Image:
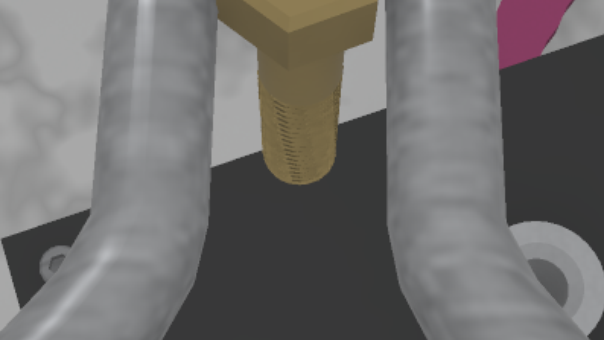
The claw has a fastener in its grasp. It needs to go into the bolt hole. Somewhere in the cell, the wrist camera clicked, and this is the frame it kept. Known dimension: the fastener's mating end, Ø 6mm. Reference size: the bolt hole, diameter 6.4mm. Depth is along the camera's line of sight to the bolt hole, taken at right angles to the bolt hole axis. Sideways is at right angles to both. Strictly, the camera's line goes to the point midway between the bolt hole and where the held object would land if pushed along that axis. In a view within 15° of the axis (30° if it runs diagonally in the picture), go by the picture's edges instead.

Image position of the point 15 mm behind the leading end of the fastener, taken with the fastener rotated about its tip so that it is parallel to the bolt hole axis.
(300, 78)

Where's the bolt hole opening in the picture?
(540, 284)

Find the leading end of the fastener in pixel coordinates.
(298, 151)

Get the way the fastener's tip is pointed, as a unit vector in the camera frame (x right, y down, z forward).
[0.00, 0.41, 0.91]

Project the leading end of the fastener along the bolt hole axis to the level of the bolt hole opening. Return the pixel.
(296, 273)

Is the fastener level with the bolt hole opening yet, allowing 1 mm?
No

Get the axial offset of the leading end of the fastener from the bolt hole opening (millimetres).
38.2

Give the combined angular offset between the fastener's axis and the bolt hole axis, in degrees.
0
